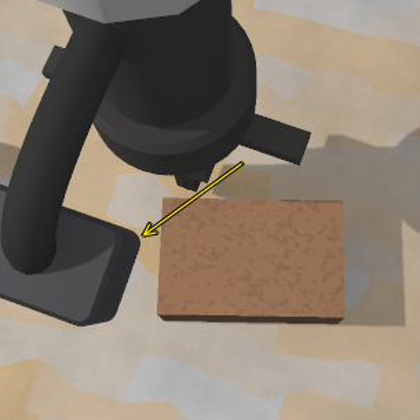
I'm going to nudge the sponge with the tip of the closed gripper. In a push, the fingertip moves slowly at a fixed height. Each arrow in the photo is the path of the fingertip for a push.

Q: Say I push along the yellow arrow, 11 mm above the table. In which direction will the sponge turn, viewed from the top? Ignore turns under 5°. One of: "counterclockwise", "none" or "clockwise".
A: counterclockwise

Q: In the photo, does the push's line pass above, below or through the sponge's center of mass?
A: Above it

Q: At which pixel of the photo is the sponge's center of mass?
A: [251, 261]

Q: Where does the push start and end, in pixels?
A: From [241, 163] to [144, 234]
